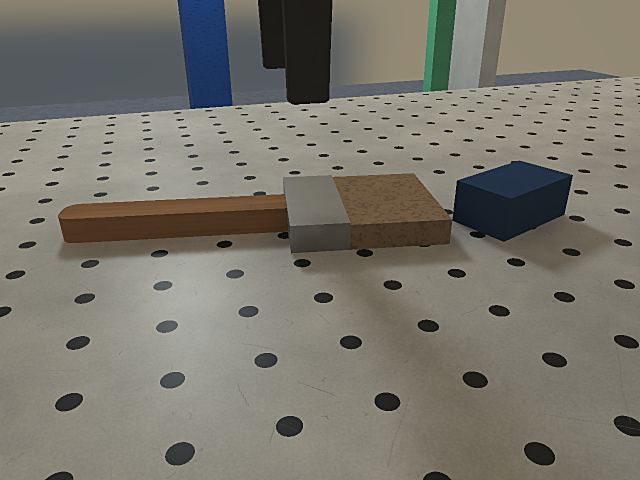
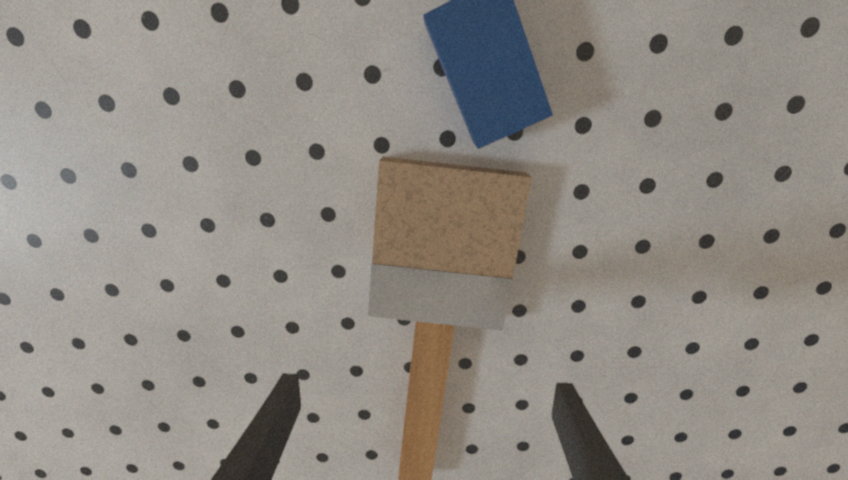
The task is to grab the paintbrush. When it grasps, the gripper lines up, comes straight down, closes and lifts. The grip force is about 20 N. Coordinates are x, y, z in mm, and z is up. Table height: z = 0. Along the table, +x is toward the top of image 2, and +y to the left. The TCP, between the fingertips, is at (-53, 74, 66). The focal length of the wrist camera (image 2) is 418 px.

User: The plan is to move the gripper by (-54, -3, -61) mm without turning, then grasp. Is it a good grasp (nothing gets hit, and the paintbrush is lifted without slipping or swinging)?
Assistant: Yes.
